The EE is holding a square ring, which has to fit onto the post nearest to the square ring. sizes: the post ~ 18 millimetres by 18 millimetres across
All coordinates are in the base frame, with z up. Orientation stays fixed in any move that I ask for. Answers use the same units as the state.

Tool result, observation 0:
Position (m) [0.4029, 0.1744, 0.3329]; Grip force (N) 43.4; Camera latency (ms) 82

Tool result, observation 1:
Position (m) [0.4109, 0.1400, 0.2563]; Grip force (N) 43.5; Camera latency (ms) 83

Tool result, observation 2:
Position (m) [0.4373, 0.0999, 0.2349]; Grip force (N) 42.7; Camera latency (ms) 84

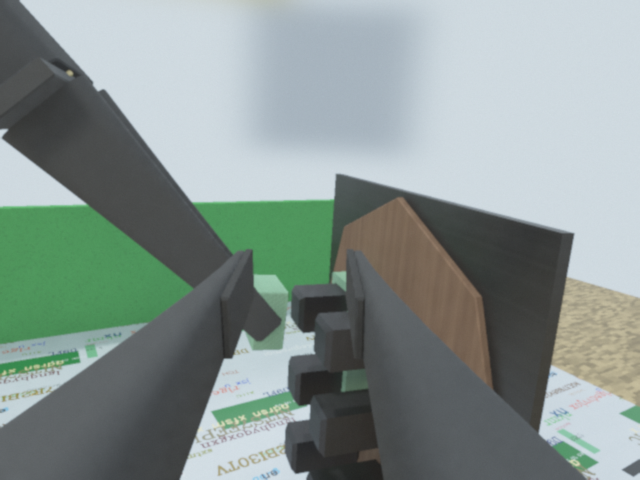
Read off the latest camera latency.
84 ms
